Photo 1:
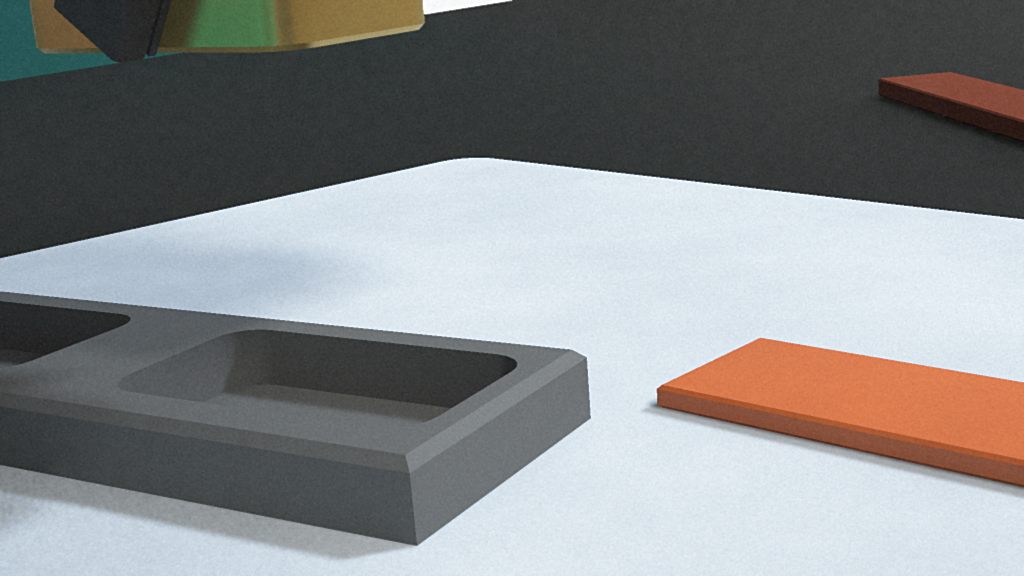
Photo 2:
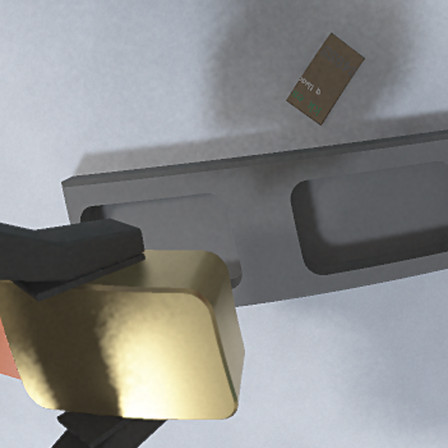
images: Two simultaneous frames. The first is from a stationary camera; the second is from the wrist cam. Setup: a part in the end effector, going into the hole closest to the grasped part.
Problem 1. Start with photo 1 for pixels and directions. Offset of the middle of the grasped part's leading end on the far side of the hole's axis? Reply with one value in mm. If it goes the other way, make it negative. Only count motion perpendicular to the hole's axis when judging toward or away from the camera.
+4.7
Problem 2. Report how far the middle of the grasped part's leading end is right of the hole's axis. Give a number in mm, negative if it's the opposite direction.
-7.0
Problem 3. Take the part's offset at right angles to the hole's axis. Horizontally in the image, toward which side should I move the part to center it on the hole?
The right.
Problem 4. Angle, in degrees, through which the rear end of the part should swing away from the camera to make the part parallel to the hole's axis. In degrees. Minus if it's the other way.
0
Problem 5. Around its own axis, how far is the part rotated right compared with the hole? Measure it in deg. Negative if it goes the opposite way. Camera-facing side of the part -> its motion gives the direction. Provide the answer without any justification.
-6
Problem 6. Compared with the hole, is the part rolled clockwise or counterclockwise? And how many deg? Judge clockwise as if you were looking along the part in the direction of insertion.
6 degrees clockwise
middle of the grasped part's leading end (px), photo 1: [226, 40]
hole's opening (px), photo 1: [314, 372]
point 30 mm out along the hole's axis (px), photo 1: [292, 181]
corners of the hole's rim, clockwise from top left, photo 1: [98, 387], [240, 326], [533, 358], [411, 432]
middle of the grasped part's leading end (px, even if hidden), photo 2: [134, 309]
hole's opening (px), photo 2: [157, 249]
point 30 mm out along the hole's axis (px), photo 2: [132, 283]
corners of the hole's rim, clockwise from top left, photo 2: [76, 207], [223, 191], [246, 287], [103, 303]
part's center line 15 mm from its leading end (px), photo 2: [117, 337]
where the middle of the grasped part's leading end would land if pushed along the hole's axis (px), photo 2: [178, 244]
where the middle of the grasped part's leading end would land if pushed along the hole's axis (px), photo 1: [268, 369]
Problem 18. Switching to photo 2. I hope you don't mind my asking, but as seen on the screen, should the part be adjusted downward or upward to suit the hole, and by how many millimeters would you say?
Downward, 1.8 mm
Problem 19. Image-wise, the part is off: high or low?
High
